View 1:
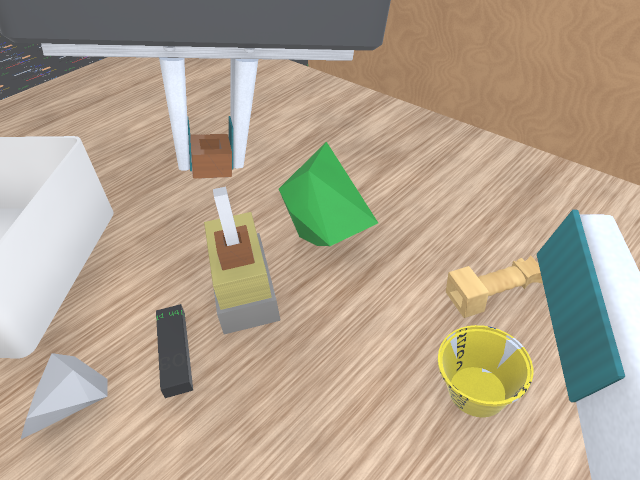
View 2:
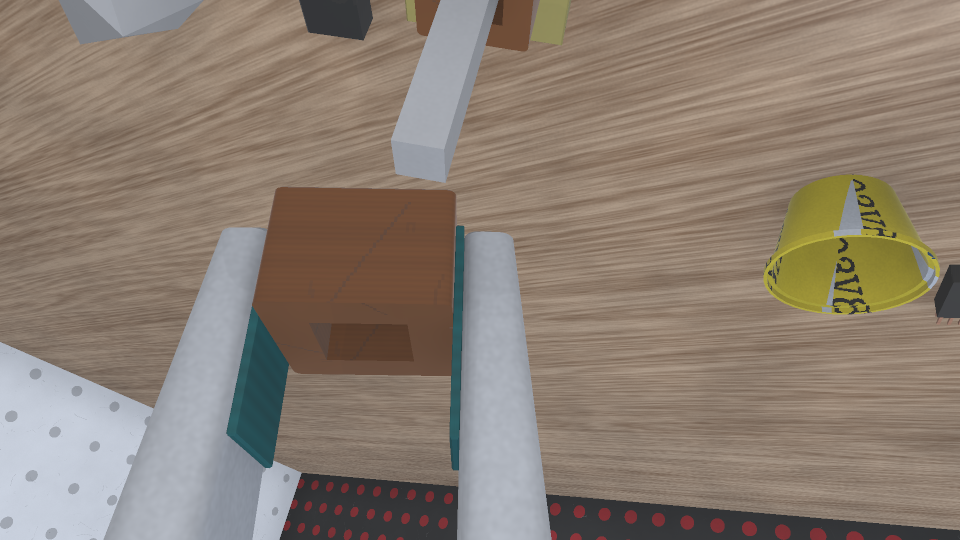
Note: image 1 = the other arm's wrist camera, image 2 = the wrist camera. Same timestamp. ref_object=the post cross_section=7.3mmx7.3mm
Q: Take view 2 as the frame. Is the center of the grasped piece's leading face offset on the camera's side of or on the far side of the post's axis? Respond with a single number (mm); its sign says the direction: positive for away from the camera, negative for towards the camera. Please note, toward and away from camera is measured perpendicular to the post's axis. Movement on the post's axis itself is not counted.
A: -2
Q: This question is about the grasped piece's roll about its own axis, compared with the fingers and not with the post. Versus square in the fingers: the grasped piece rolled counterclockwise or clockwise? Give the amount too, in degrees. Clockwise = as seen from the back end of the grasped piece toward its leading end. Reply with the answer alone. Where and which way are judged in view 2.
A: 0°
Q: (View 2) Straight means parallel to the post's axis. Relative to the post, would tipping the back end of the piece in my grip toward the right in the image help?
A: No
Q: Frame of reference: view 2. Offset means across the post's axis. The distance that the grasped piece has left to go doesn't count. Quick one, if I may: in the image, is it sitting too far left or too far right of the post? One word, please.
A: left
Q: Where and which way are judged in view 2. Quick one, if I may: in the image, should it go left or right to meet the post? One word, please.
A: right
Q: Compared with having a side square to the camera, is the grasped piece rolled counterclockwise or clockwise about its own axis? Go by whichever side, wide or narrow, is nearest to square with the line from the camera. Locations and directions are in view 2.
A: Counterclockwise
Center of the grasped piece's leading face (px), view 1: (210, 167)
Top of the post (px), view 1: (219, 191)
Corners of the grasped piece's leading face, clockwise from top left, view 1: (190, 158), (227, 156), (232, 177), (192, 179)
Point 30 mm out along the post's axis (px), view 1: (207, 145)
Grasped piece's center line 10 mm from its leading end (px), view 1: (210, 151)
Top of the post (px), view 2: (419, 162)
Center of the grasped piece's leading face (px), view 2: (375, 235)
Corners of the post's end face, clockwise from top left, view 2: (390, 140), (444, 149), (445, 182), (395, 174)
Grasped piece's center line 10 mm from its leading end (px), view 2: (368, 308)
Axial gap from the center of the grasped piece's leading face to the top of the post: 15 mm
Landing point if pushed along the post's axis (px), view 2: (406, 146)
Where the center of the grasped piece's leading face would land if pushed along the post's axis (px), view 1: (216, 189)
